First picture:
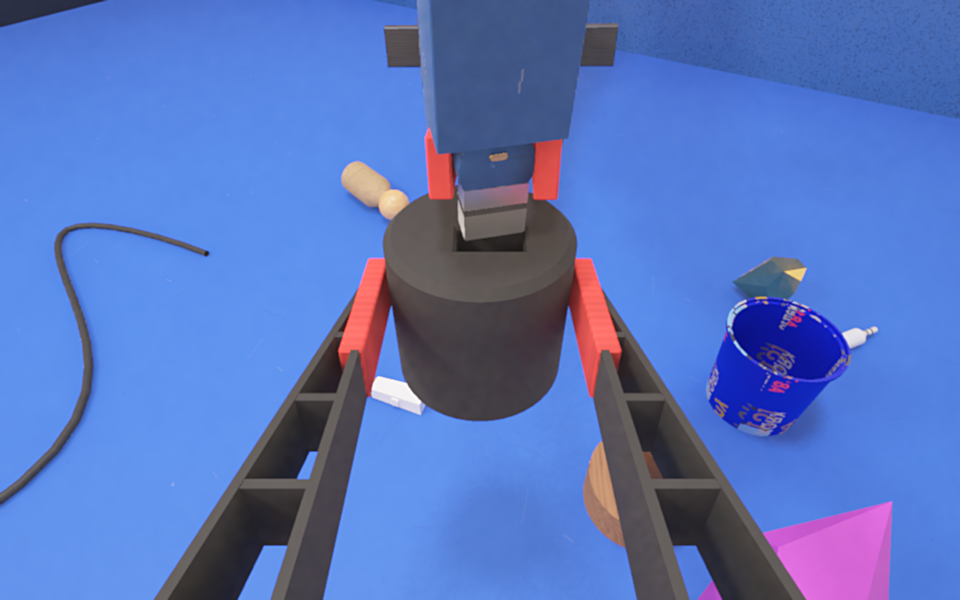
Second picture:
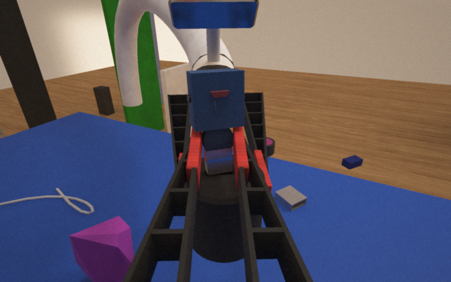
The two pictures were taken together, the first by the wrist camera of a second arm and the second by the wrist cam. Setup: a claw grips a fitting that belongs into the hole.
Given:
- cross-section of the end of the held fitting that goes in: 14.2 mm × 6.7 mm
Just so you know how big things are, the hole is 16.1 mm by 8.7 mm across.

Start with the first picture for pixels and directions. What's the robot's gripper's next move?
Tilt the fitting's tail end 7 degrees away from the camera, pivoting on its leading end. Twist it 13 degrees clockwise, as seen from its tail end. Move the fitting 2.7 mm toward the camera. Then slide it straight in.

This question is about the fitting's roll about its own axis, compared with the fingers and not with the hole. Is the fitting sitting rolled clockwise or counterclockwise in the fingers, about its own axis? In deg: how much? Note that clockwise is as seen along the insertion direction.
counterclockwise, 15 degrees
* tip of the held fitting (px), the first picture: (491, 227)
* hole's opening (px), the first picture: (491, 238)
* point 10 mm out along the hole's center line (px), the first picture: (491, 201)
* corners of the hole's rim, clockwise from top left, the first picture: (456, 227), (524, 227), (527, 250), (455, 250)
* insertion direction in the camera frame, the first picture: [0.00, 0.74, 0.68]
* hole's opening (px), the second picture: (218, 169)
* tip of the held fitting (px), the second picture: (218, 170)
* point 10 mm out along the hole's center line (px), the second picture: (218, 154)
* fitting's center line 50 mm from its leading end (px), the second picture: (214, 79)
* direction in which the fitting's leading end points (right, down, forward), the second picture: [0.03, 0.93, 0.36]
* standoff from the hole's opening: 1.3 mm
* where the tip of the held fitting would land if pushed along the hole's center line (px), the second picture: (218, 172)
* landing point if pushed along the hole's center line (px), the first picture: (491, 231)
